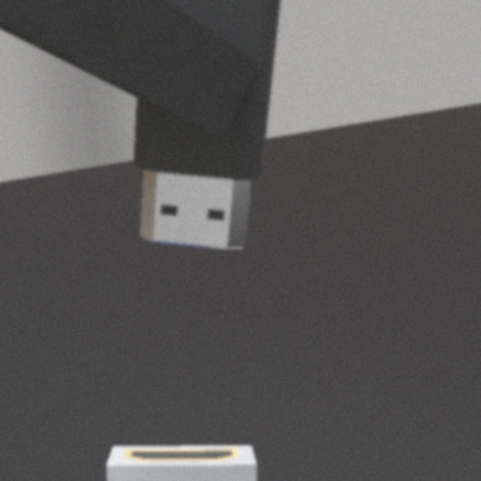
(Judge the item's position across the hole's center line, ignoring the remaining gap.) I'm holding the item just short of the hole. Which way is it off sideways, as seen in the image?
Right.

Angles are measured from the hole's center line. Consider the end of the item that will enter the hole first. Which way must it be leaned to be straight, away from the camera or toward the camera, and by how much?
Toward the camera, 10°

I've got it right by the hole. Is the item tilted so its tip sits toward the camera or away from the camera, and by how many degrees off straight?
Tip away from the camera, 10°

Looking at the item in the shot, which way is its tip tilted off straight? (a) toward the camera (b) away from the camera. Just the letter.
b

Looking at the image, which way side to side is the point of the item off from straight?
Left
